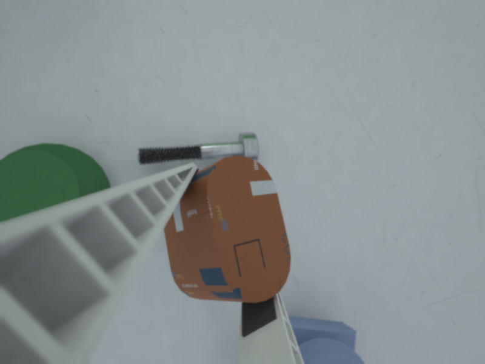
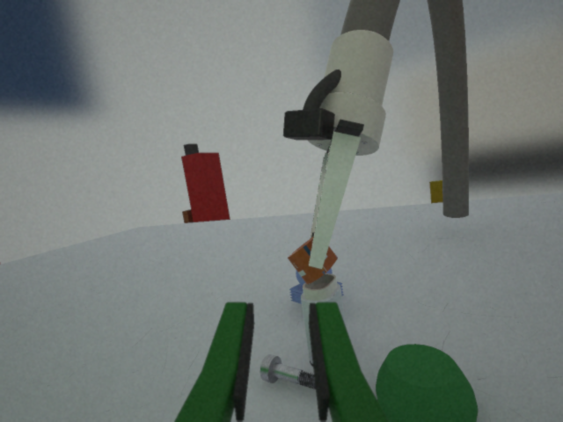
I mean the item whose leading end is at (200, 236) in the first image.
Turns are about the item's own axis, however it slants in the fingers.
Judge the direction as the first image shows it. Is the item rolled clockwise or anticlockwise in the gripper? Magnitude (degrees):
clockwise, 31°
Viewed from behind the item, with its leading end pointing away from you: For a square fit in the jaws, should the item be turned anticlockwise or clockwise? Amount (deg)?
anticlockwise, 31°
